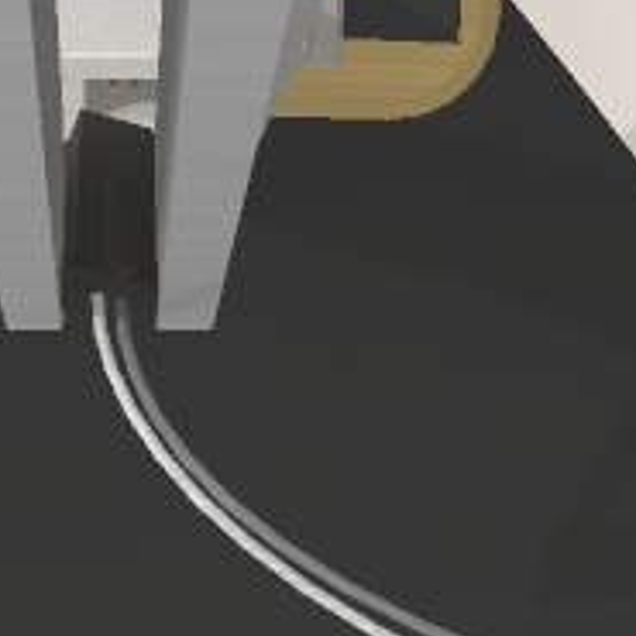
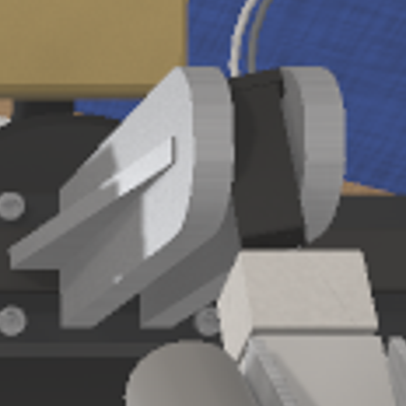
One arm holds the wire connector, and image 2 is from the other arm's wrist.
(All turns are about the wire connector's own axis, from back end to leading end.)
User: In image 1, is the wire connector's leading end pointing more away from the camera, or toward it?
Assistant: Away
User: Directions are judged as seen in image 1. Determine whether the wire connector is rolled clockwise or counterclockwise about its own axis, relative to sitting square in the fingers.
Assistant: Clockwise
